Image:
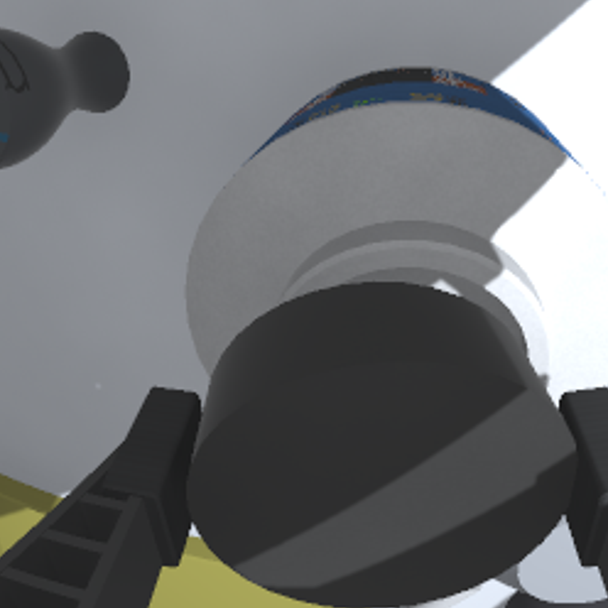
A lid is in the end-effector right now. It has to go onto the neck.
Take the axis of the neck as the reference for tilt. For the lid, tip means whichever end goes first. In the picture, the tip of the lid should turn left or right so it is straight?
right

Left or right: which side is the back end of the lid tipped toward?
Right

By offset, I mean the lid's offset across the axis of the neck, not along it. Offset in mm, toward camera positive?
-6.6 mm

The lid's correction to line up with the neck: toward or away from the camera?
Toward

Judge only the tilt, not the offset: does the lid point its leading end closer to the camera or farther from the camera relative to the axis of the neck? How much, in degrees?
Closer, 1 degree
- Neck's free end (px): (408,370)
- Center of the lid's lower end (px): (372,416)
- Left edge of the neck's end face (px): (268,356)
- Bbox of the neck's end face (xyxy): [268, 248, 548, 469]
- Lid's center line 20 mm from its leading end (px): (385,499)
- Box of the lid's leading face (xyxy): [207, 281, 532, 518]
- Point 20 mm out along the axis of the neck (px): (404,443)
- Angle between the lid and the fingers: 6 degrees
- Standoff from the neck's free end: 5.3 mm
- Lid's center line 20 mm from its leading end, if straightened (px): (362,496)
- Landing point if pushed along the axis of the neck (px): (374,398)
